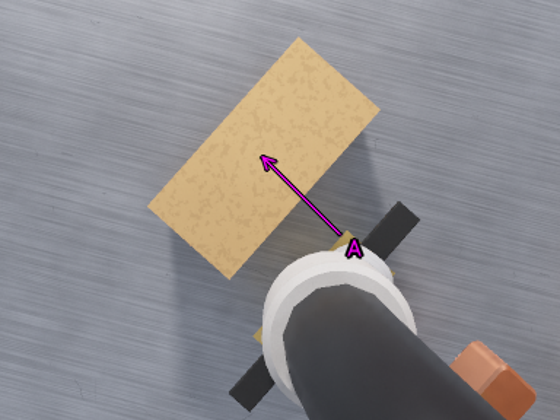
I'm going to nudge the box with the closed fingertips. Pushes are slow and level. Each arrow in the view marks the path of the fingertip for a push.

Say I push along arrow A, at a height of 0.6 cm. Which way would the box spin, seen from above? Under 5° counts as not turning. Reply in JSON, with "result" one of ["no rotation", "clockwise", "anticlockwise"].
{"result": "no rotation"}
